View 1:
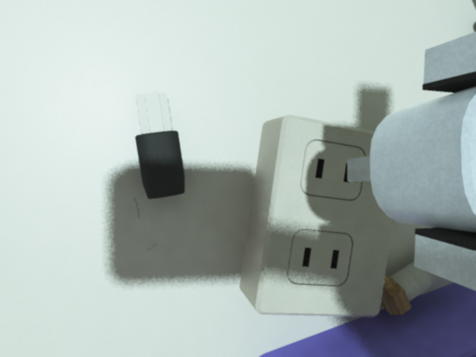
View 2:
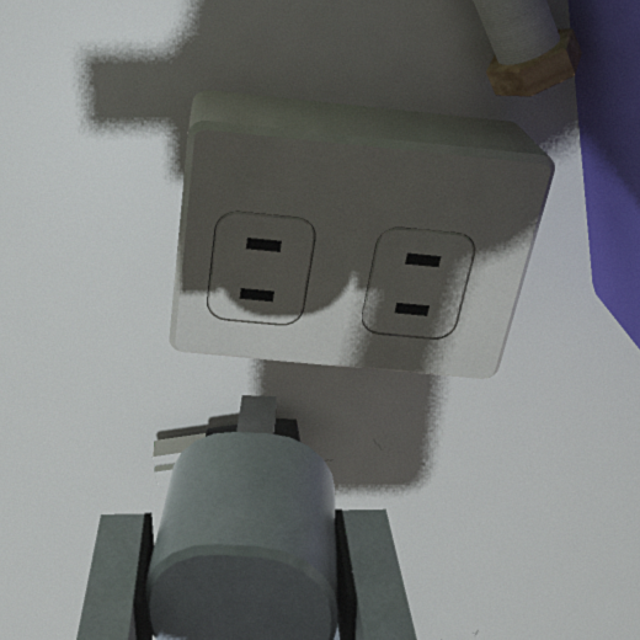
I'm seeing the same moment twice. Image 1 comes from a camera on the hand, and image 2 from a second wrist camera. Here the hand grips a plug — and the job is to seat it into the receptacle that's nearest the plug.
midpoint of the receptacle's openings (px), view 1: (334, 170)
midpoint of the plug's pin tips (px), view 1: (368, 170)
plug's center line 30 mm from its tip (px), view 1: (462, 162)
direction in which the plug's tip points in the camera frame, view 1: [-0.28, 0.03, 0.96]
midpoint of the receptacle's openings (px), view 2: (260, 270)
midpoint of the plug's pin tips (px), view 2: (259, 426)
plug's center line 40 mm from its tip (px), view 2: (240, 608)
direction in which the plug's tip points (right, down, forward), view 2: [0.10, -0.39, 0.92]
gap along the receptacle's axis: 0.038 m
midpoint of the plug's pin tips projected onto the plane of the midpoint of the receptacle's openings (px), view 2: (254, 316)
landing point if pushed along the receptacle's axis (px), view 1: (306, 166)

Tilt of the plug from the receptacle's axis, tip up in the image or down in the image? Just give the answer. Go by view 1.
down

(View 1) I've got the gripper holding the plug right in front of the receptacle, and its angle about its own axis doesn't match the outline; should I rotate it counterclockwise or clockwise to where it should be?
Rotate it 7° clockwise.

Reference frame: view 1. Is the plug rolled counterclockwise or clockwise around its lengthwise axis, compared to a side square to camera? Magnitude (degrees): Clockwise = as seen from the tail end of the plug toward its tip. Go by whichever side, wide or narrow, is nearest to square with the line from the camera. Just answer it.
clockwise, 5°

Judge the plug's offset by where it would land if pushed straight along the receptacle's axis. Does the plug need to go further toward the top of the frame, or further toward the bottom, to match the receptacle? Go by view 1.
Further toward the bottom

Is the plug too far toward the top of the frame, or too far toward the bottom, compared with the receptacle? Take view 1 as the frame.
Too far toward the top

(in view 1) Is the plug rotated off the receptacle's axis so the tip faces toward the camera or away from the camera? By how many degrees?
0°

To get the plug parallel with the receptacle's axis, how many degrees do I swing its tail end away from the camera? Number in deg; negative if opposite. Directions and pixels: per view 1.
0

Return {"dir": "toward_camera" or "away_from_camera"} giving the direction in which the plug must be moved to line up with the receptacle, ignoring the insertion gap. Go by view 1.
{"dir": "away_from_camera"}

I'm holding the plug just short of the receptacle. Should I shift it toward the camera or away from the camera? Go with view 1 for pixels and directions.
I should shift it away from the camera.
